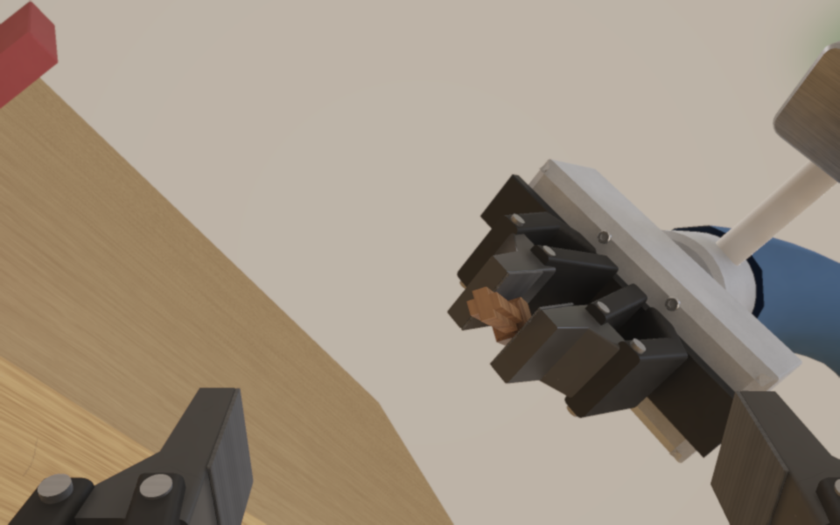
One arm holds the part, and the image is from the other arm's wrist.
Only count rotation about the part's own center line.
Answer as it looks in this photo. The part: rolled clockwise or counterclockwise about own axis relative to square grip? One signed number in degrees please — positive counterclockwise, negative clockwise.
-24.7
